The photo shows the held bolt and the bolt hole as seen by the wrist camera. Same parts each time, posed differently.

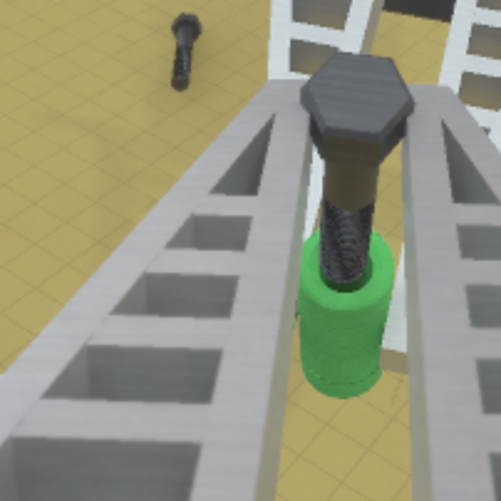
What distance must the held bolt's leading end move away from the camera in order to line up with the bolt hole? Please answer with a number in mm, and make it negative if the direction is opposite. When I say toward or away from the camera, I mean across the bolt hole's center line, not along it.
4
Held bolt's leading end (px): [343, 261]

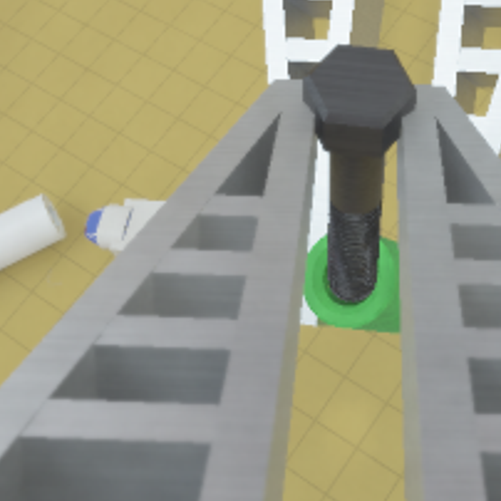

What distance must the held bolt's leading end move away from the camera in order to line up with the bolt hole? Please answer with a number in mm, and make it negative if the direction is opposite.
4
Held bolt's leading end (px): [352, 280]

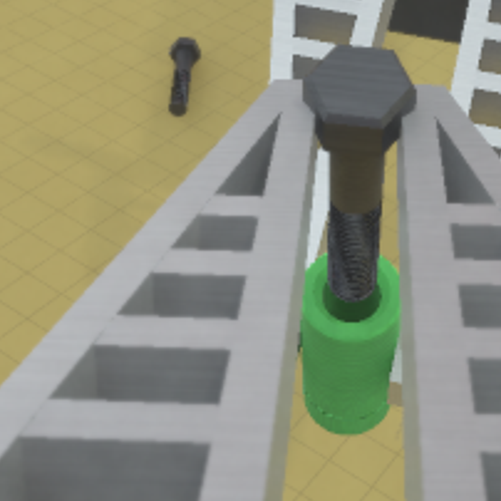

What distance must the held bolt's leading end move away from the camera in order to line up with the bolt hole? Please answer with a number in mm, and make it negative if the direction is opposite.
0
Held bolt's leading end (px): [352, 280]

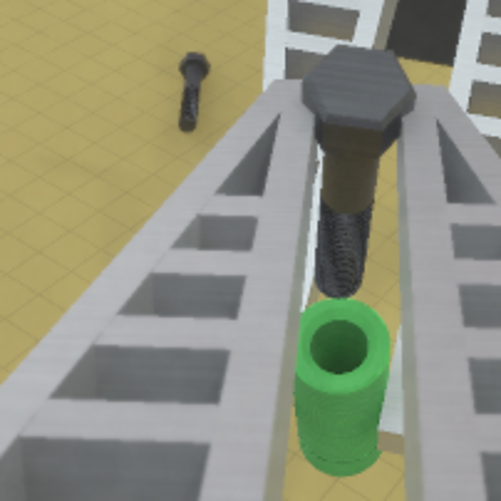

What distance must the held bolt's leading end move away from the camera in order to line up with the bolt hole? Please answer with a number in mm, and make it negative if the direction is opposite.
-4
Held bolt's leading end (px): [338, 278]

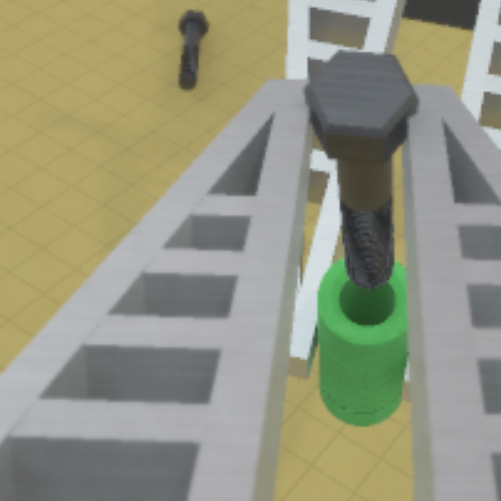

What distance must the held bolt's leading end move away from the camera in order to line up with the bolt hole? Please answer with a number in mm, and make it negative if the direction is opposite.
0
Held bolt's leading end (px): [369, 267]

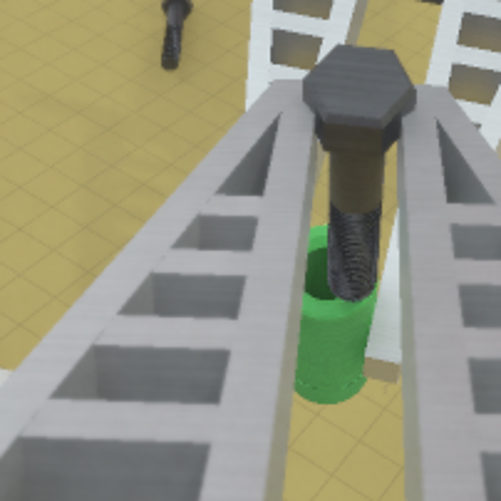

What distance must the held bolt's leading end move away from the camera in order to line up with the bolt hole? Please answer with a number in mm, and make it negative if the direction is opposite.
3
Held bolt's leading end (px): [352, 280]
